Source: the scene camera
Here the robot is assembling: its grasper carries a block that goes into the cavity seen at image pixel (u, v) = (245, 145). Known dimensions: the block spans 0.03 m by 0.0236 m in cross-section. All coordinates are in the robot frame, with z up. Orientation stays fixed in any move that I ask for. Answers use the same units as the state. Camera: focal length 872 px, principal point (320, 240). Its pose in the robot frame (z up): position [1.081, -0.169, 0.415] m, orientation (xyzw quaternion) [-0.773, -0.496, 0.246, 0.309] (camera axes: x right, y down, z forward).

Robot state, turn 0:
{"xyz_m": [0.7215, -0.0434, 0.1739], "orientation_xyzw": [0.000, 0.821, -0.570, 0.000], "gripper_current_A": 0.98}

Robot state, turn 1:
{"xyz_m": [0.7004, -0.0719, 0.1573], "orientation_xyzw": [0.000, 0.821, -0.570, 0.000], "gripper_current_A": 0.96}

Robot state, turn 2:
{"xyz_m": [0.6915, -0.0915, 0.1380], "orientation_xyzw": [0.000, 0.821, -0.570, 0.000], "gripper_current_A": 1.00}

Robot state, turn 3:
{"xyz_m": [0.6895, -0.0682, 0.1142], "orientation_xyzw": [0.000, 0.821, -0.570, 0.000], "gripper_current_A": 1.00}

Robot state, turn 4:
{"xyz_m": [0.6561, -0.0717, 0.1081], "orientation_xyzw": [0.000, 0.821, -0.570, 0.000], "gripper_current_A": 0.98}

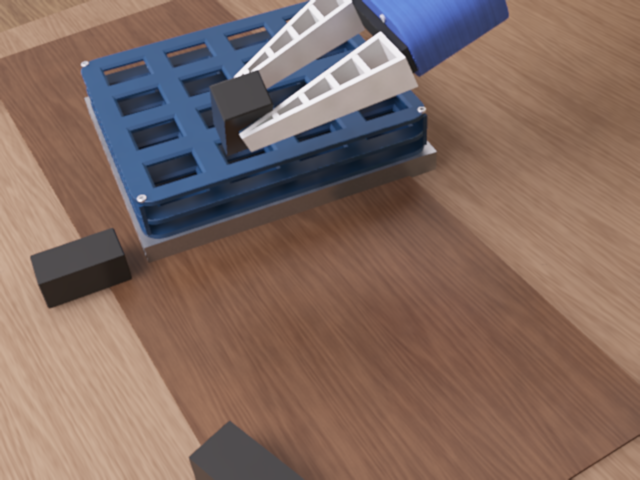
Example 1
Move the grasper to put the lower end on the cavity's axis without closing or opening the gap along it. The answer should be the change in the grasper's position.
[-0.0383, 0.0095, 0.0000]
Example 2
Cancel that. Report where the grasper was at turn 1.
[0.7004, -0.0719, 0.1573]
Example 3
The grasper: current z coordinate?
0.1081 m
